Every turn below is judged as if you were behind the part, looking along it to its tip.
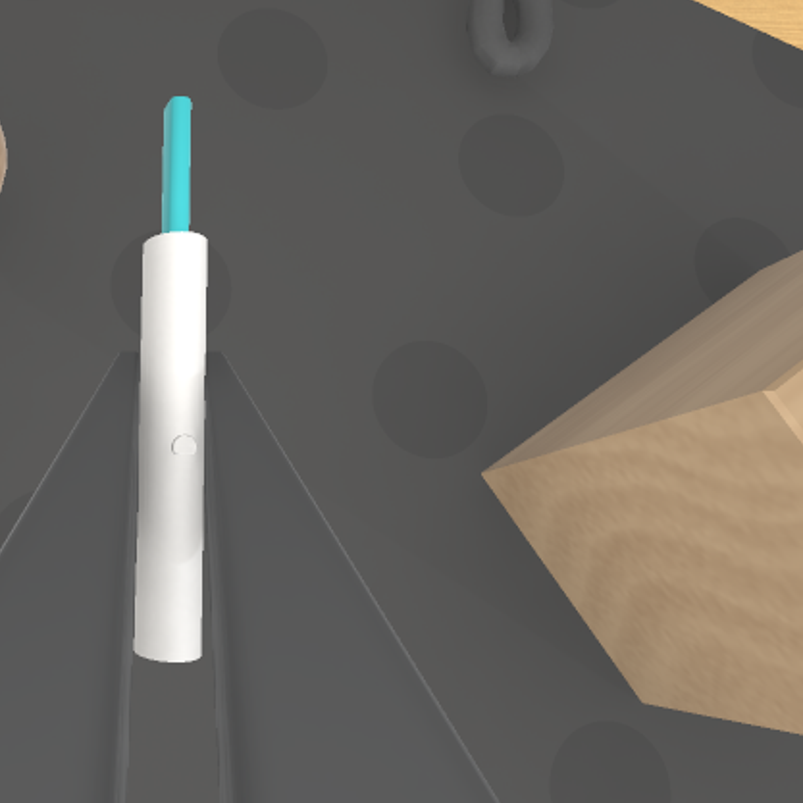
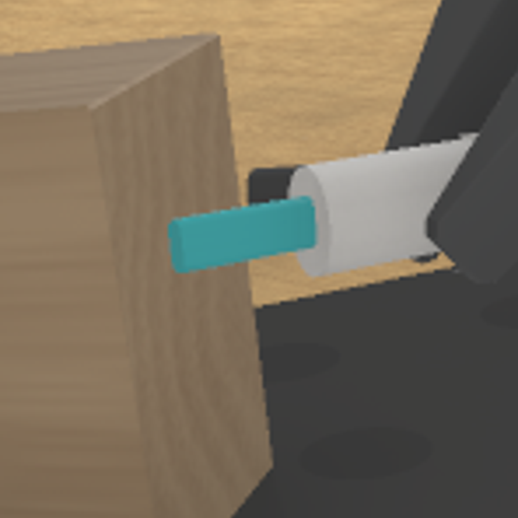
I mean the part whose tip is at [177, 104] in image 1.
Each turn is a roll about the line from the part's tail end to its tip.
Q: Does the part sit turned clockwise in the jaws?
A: yes
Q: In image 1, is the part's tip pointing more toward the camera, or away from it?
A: away
